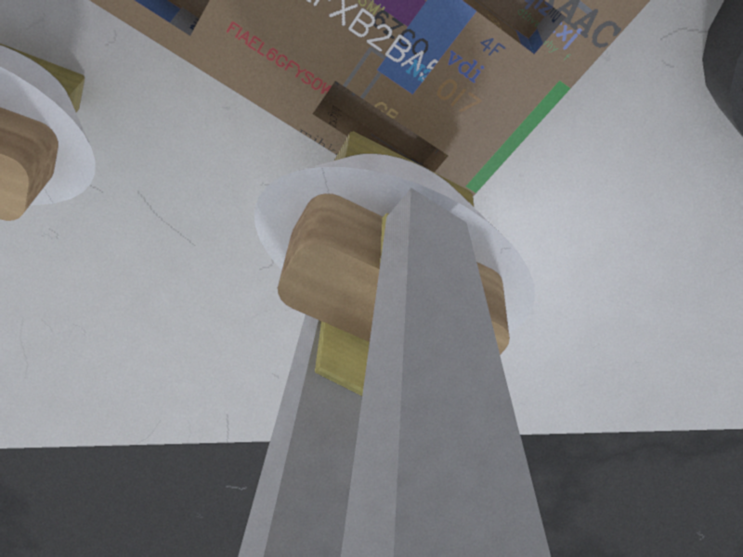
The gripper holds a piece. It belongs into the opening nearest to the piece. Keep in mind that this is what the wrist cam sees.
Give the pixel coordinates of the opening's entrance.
[381, 135]
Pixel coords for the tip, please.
[403, 175]
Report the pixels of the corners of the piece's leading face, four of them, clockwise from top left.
[353, 131], [469, 190], [449, 217], [336, 161]
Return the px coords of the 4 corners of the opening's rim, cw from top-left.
[335, 80], [448, 155], [423, 185], [312, 114]
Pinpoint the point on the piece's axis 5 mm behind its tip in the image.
[402, 187]
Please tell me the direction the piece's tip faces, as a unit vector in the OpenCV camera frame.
[0.06, -0.62, 0.78]
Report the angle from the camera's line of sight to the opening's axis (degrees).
26
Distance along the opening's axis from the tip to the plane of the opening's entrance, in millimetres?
11.9 mm
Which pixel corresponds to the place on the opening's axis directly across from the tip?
[379, 159]
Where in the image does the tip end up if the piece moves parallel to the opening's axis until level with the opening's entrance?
[403, 151]
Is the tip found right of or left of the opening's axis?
right
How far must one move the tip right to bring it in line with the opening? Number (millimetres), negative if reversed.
-5.3
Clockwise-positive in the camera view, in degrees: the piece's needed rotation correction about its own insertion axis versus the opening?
6°
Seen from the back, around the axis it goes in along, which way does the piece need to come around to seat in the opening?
Clockwise
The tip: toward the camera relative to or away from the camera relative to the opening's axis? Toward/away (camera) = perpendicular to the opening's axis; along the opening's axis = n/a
away
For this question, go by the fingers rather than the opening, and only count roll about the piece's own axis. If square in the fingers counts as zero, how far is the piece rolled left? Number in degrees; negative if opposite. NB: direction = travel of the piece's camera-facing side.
6
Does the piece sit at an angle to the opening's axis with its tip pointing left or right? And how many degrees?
1° right
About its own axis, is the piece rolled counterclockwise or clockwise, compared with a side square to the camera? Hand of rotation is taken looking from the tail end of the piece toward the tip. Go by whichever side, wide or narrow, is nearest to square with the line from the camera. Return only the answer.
clockwise
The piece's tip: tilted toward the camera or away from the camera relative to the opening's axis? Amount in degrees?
2° toward
